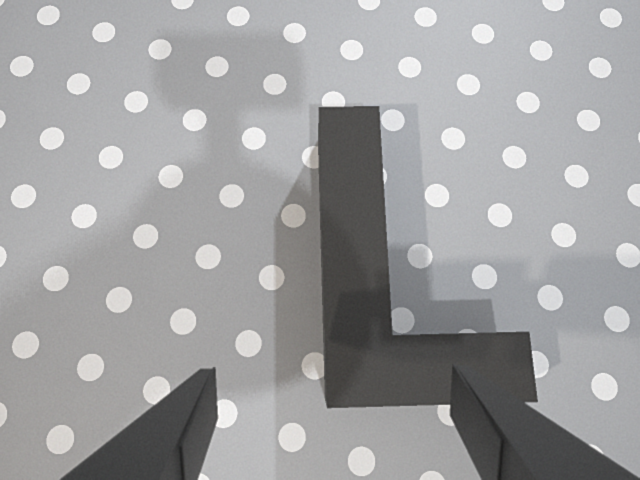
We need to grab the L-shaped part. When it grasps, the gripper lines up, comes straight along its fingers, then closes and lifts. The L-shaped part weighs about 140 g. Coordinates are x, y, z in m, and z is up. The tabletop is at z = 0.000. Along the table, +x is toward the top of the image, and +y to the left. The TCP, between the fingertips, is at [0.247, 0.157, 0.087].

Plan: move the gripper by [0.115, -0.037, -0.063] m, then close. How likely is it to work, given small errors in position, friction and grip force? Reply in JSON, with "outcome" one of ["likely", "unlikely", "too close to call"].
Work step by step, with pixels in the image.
Open fingertips: [338, 114] and [476, 113]
Their height above the table: 0.023 m
Way in: a finger hits the L-shaped part at [340, 130].
Answer: {"outcome": "unlikely"}
